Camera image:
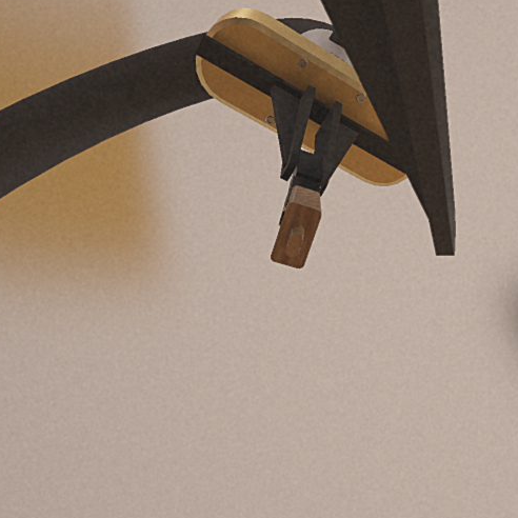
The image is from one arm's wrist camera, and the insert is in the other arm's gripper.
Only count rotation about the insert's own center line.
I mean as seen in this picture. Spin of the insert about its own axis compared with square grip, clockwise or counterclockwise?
Counterclockwise

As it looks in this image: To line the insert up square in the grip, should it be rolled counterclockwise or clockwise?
Clockwise

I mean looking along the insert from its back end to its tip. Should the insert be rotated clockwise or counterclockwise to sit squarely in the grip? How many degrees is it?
11° counterclockwise
